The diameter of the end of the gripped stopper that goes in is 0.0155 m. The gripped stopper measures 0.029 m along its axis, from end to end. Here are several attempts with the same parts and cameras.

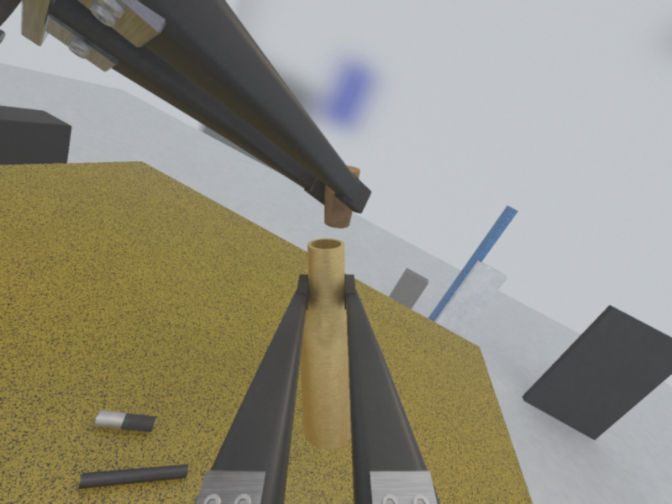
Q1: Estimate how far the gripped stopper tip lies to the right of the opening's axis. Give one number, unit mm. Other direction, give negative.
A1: 6
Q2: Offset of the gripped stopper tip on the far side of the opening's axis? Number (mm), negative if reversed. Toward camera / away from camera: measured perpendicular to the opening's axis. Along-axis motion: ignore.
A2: 2

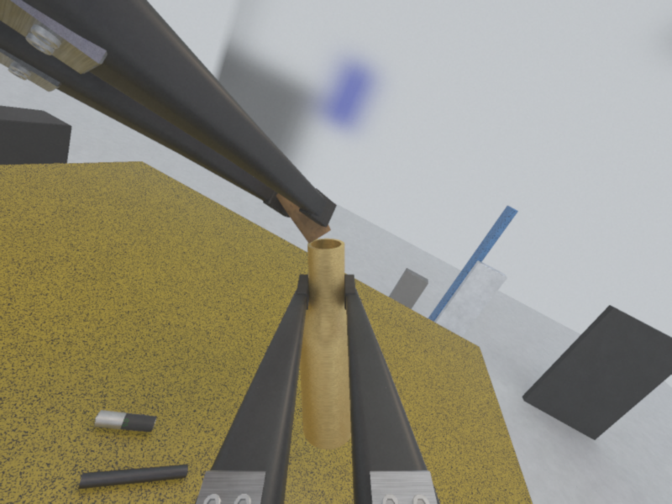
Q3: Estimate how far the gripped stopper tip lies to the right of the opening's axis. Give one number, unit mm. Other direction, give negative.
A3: -3
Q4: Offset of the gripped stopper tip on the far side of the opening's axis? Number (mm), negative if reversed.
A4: -3

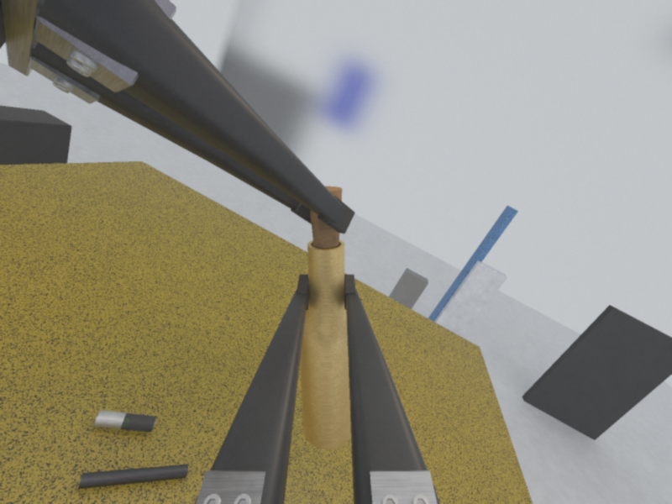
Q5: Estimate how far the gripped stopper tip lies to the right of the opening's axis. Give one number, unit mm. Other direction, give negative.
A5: 0
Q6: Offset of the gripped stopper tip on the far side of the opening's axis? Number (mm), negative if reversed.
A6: 0

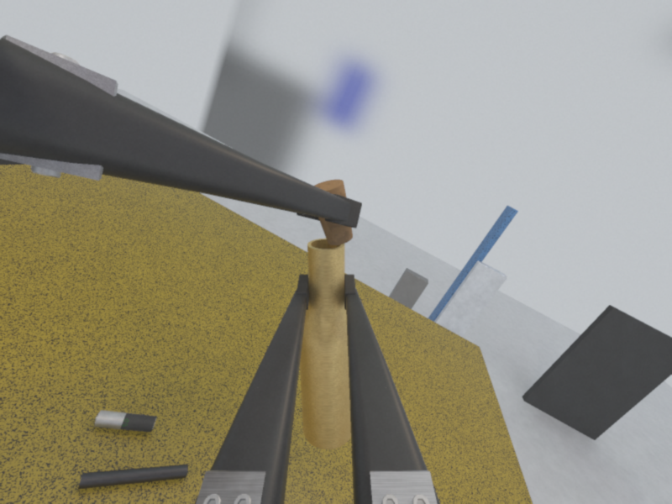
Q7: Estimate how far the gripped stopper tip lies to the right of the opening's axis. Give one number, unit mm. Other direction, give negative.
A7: 7
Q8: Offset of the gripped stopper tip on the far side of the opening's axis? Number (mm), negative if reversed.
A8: -3

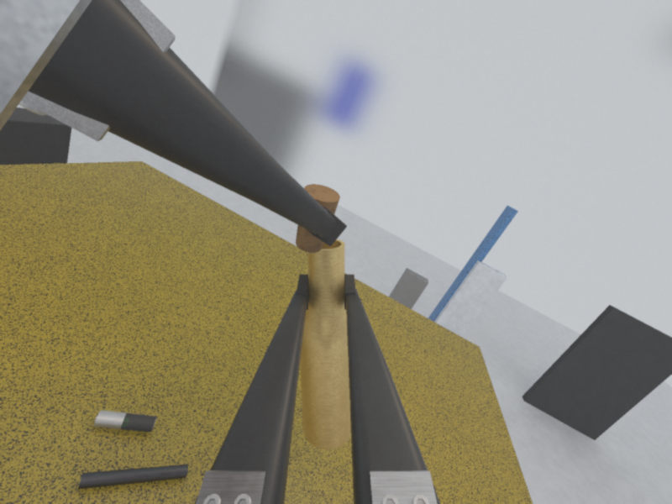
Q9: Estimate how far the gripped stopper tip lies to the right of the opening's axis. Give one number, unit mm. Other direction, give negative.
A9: -9
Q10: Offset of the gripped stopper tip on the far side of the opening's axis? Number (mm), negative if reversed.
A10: -9

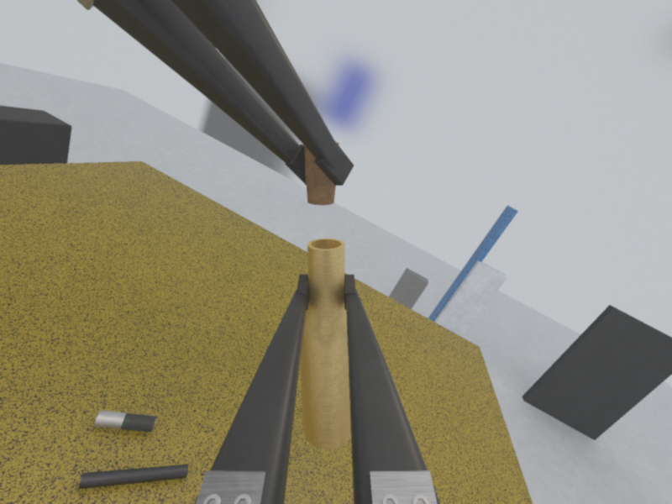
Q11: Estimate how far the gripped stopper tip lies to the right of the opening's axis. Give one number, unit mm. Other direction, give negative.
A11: -2
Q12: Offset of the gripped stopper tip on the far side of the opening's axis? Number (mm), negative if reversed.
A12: 1

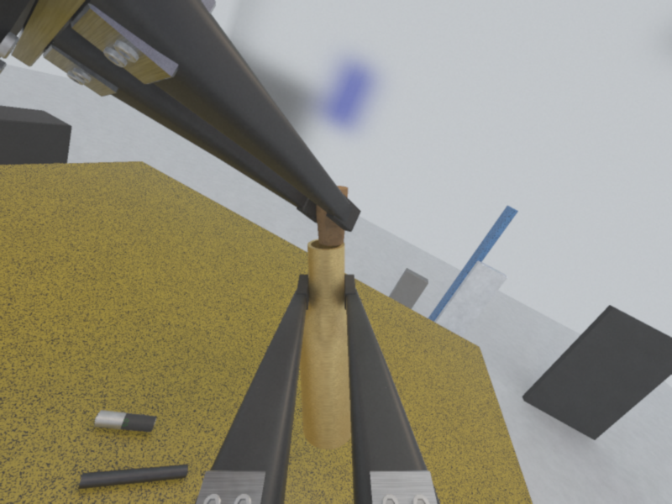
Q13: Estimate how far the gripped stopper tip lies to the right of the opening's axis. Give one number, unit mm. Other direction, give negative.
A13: 3
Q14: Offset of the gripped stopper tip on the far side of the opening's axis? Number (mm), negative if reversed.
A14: 2

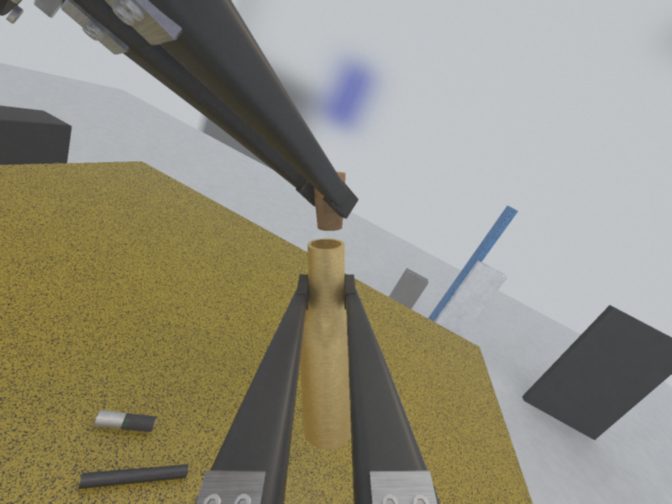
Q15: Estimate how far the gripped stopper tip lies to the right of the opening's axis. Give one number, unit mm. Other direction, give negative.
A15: 2
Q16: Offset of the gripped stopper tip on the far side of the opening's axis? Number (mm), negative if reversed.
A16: 7
